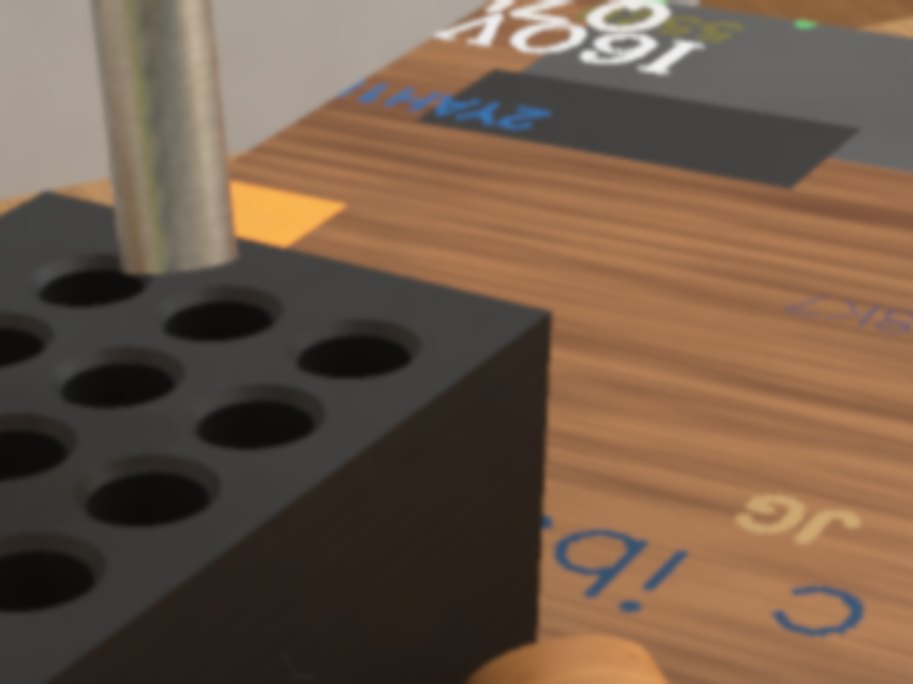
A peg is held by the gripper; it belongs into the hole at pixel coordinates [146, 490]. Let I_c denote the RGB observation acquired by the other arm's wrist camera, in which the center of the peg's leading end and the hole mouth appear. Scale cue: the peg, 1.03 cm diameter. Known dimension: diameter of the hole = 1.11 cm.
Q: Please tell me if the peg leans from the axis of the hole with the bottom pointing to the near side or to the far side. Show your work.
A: If it were straight, the peg would be seen about 68° from end-on
It's seen about 83° from end-on
Its tail end leans 83 - 68 = 15° to the far side, so its bottom points to the near side
Final answer: near side
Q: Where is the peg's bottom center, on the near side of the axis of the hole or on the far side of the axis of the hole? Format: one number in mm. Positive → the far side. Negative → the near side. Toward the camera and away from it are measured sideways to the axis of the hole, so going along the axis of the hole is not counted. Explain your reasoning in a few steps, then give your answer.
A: Bottom at (179, 263), hole at (146, 490)
Gap along the axis ≈ 15.6 mm
Pushed straight in, it lands at (191, 428)
Its miss has a component of 58.5 px to the far side
Scale that way ≈ 5.17 px/mm
Offset = 58.5 / 5.17 = 11.3 mm
Final answer: 11.3
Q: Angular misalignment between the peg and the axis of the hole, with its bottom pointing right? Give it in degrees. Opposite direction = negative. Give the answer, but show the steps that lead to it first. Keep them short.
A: Bottom at (179, 263)
10 mm back along its center line: (165, 141)
If it were straight, that would be at (171, 147)
The difference has a component of 5.0 px left
At about 11.69 px/mm, that's 5.0 / 11.69 = 0.4 mm
Its tail end leans asin(0.4 / 10) = 2° that way, so its bottom points right
Final answer: 2
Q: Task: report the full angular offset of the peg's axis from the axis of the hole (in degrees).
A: 15°
